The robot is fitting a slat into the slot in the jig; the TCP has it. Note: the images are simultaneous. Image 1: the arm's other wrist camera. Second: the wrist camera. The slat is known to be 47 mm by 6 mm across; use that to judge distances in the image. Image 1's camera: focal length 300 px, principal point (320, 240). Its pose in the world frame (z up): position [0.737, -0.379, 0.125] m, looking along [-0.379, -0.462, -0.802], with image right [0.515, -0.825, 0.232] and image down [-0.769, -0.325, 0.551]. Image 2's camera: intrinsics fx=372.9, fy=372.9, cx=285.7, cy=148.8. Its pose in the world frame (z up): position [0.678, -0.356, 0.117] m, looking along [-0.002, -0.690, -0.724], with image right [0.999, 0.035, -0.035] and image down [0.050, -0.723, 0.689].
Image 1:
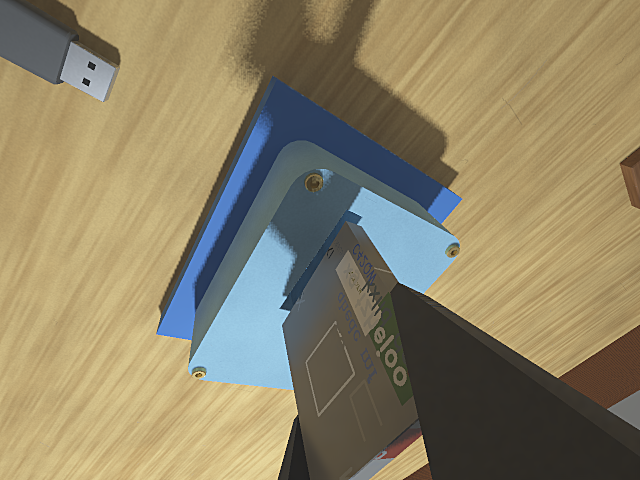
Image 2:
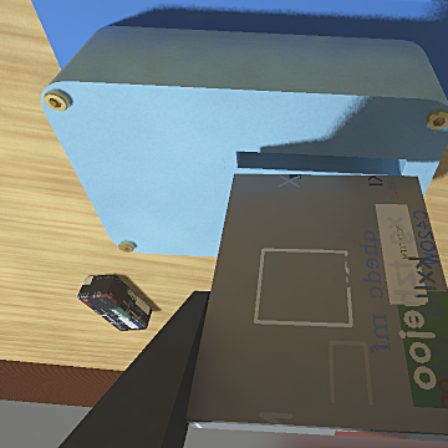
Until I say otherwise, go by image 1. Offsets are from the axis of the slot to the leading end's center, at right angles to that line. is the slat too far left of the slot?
yes

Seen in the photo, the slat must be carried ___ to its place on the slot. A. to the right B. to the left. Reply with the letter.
A

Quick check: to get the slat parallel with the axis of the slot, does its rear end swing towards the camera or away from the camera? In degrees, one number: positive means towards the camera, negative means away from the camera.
2

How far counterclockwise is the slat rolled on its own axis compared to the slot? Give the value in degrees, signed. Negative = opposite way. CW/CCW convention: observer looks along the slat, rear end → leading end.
4

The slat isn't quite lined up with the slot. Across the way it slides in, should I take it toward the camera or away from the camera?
away

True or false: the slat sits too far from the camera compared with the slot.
False

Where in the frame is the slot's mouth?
(318, 265)

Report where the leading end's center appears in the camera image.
(318, 279)

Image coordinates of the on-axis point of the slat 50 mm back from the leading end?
(376, 443)

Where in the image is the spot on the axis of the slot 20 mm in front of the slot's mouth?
(332, 305)

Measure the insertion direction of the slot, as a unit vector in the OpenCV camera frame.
[-0.23, -0.55, 0.80]

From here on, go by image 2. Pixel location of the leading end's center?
(324, 181)

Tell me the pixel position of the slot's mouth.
(320, 164)

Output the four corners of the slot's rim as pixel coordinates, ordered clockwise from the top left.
(236, 151), (407, 160), (401, 176), (237, 168)

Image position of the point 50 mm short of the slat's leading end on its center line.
(330, 410)

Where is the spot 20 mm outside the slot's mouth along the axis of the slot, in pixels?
(323, 222)

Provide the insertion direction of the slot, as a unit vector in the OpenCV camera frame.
[0.04, -0.69, 0.72]

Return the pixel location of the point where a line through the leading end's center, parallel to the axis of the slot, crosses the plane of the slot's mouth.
(322, 157)

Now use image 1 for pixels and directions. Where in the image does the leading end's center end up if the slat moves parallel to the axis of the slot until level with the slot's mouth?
(312, 263)

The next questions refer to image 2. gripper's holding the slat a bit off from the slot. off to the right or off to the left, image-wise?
to the right

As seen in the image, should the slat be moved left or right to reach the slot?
Left
